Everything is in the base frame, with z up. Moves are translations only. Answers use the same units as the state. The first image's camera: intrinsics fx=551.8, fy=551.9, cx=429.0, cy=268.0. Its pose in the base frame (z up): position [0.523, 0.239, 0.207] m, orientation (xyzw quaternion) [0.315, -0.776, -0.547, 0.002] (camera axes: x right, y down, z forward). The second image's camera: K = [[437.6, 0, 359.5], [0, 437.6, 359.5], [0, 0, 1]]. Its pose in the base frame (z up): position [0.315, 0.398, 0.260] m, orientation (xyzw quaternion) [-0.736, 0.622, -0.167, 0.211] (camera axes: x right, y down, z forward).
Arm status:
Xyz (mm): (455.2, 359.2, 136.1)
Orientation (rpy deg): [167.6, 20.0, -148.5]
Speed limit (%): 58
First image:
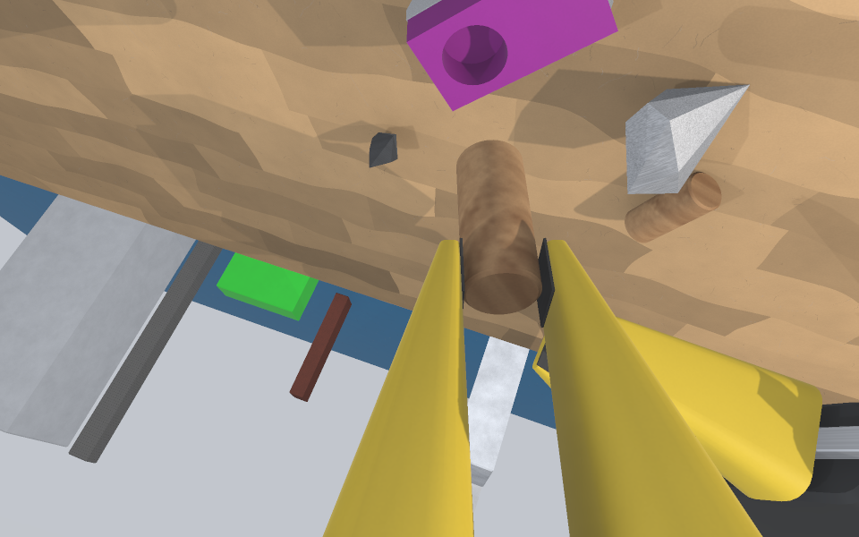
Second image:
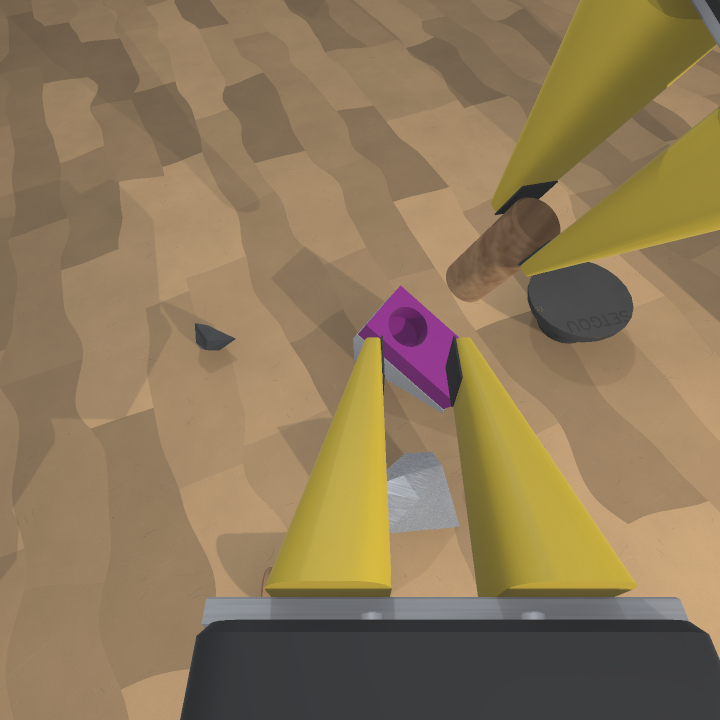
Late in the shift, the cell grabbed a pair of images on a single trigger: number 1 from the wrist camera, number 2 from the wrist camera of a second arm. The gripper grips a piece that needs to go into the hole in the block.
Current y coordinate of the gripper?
359.2 mm
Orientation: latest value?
[167.6, 20.0, -148.5]
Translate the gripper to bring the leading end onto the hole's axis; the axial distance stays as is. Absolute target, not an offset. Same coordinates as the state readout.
(456.1, 360.4, 136.7)
